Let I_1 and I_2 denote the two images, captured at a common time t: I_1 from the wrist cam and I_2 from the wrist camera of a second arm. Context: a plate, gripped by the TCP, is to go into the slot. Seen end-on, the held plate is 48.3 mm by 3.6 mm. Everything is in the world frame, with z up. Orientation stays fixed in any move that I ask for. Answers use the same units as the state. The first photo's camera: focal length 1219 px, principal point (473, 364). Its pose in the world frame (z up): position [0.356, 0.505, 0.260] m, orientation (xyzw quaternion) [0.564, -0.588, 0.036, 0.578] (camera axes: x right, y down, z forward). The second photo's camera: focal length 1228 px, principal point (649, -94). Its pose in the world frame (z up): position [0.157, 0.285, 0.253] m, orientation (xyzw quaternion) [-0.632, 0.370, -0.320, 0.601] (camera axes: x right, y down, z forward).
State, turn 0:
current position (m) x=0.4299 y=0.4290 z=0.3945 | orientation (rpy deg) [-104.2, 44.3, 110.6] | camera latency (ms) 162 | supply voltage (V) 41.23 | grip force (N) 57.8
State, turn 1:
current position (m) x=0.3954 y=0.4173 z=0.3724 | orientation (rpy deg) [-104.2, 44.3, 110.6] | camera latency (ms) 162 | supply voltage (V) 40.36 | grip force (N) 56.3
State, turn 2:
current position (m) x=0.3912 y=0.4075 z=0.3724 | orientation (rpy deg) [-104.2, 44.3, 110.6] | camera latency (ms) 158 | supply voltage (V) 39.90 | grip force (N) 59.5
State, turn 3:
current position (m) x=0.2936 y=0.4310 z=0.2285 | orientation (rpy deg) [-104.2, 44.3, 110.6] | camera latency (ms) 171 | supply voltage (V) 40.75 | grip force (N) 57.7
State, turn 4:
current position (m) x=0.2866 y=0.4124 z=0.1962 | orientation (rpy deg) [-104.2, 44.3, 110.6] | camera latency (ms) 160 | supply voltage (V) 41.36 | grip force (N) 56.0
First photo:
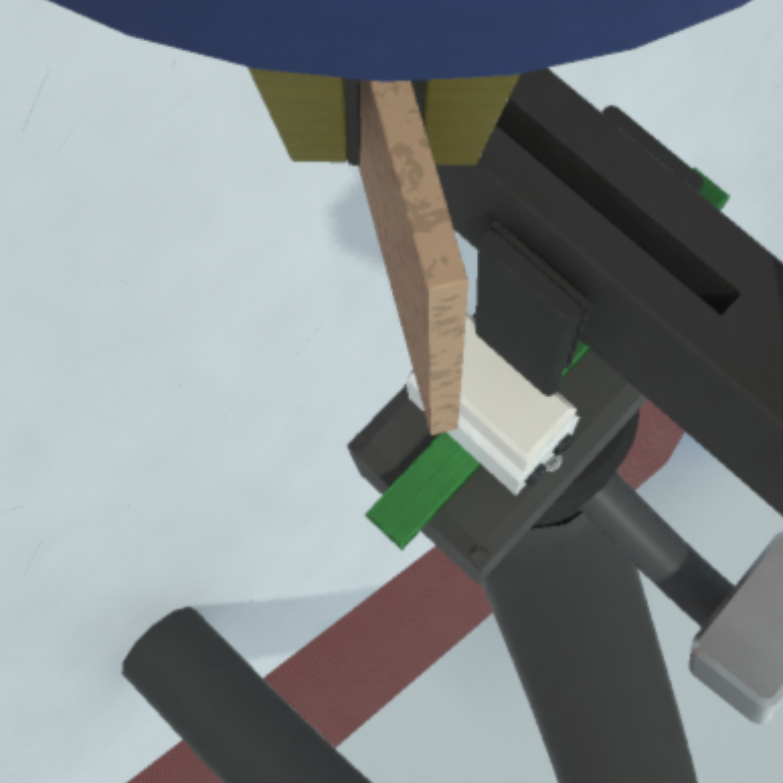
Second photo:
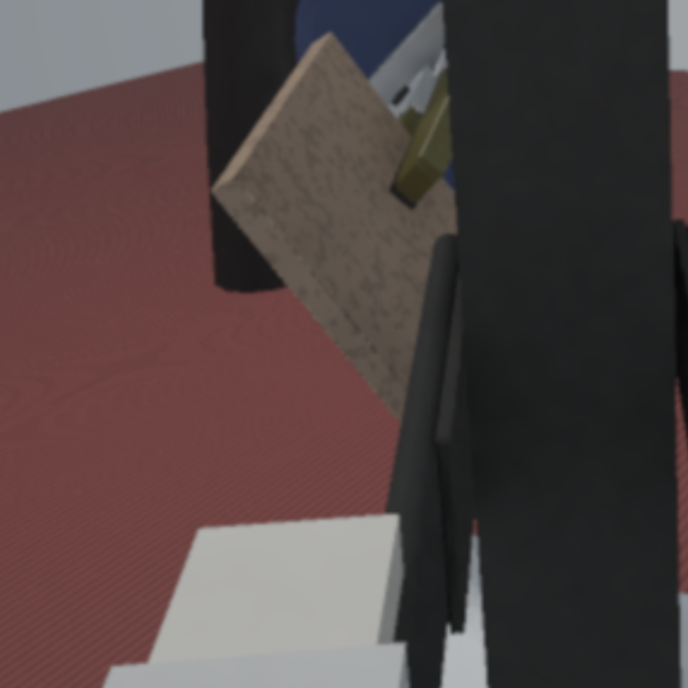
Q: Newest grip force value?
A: 56.0 N
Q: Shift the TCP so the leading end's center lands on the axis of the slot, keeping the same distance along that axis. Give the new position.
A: x=0.3003 y=0.3858 z=0.2066
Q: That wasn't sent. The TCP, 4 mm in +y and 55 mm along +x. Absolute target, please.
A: x=0.3416 y=0.4164 z=0.1962
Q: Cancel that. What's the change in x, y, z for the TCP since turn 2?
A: x=-0.1046 y=0.0049 z=-0.1762
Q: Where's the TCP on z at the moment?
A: 0.1962
